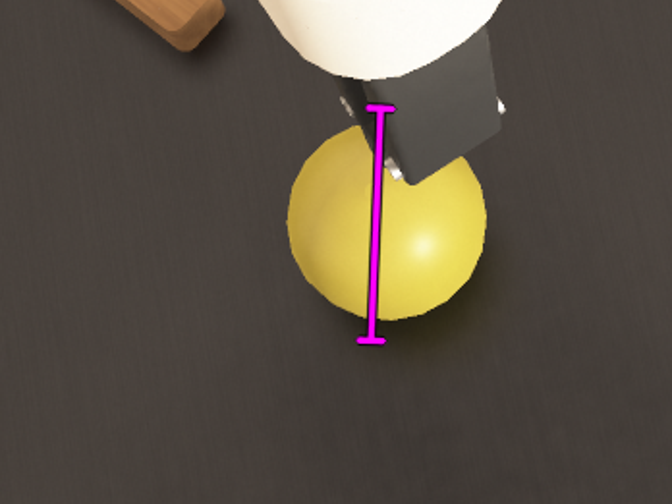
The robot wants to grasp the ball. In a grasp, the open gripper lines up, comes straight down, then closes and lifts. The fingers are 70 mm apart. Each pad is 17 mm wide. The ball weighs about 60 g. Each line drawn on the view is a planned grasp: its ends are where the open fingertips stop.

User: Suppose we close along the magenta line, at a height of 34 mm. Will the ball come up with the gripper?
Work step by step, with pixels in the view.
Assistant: Open fingertips: (371, 340) and (380, 108)
Way in: clear.
The fingers overlap it by 24 mm from their tips.
Width at the pads: 56 mm
Once gripped, the pads press on it about 10° from head-on.
Weight: about 60 g
Center of mass: (387, 220), 3 mm horizontally from the middle of where it's gripped
The pads can hold that.
Answer: Yes
